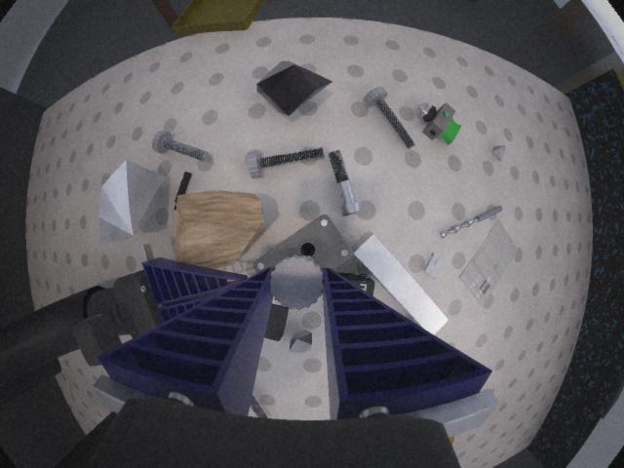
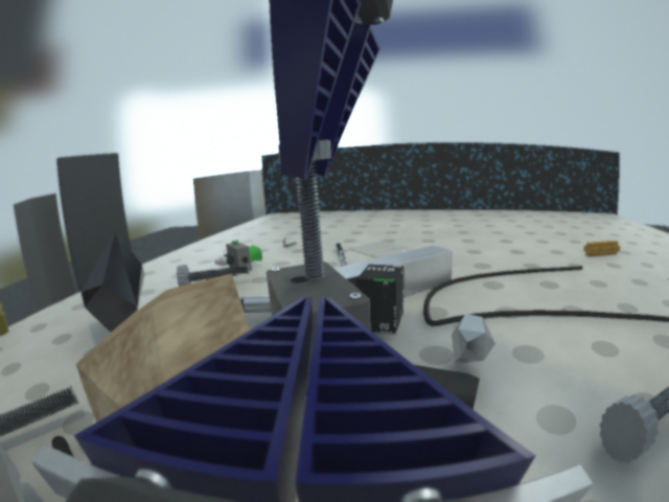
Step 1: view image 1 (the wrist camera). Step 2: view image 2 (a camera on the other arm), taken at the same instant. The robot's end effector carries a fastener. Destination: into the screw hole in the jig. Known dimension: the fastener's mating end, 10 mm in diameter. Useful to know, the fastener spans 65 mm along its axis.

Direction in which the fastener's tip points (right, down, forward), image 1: [0.05, -0.03, 1.00]
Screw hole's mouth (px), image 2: (299, 279)
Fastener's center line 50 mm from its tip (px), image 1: (299, 277)
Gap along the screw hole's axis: 2.2 mm
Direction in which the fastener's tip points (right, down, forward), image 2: [0.06, 0.95, 0.31]
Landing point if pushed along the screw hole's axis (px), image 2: (315, 280)
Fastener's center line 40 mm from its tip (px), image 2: (307, 196)
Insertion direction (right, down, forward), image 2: [0.06, 0.97, 0.25]
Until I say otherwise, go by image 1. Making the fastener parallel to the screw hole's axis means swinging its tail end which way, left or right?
Right
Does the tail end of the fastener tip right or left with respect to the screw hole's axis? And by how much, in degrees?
Left, 3°
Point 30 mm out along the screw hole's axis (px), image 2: (294, 221)
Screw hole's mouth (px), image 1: (307, 250)
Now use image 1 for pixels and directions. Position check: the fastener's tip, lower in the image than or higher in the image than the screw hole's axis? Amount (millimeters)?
Lower, 8.5 mm
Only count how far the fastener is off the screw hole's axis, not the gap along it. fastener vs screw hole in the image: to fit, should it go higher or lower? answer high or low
high
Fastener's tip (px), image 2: (314, 276)
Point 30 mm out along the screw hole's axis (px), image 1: (307, 254)
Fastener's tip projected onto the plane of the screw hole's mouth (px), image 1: (307, 261)
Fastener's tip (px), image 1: (307, 262)
